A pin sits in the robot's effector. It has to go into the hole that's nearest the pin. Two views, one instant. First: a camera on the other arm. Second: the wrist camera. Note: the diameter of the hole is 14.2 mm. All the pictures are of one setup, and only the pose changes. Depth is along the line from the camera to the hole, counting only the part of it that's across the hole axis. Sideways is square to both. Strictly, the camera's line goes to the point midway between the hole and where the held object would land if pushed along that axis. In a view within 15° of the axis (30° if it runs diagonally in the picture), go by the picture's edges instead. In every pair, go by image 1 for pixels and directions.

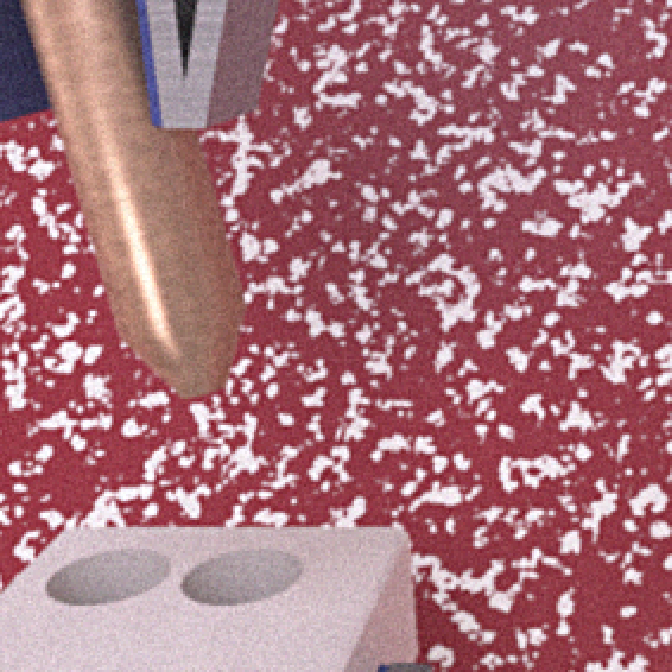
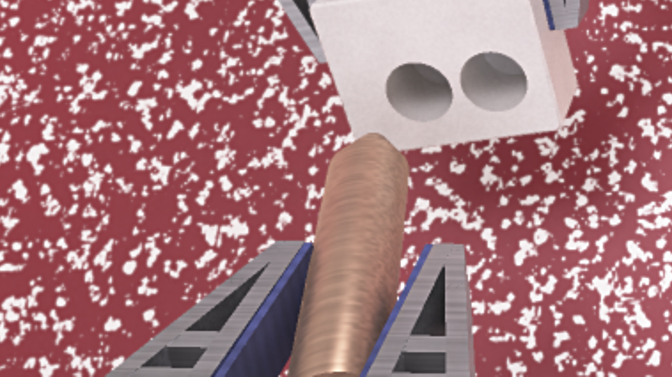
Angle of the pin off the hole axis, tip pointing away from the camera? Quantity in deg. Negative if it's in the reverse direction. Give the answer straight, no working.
-13
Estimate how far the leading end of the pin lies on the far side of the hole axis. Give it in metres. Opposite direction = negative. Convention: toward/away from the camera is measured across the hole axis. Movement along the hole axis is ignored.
-0.0030
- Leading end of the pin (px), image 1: [204, 391]
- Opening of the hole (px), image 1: [242, 576]

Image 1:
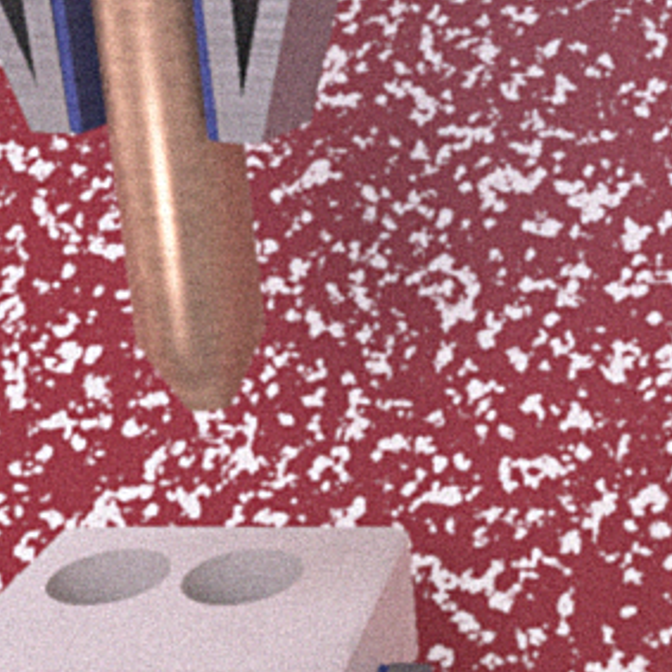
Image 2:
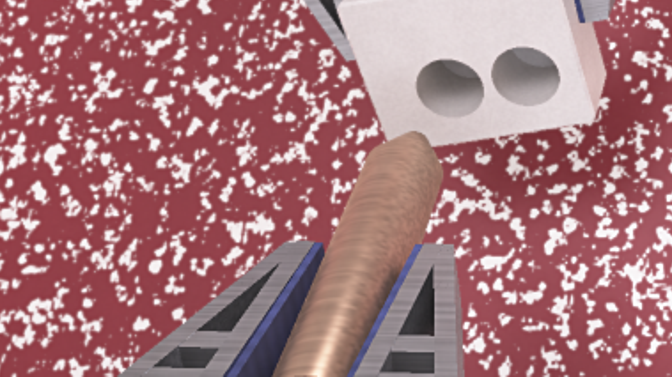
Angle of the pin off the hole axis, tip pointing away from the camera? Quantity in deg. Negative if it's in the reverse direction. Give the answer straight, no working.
-5
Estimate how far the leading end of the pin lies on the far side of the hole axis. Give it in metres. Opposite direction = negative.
-0.0022
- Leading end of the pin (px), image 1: [210, 405]
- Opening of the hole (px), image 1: [242, 576]
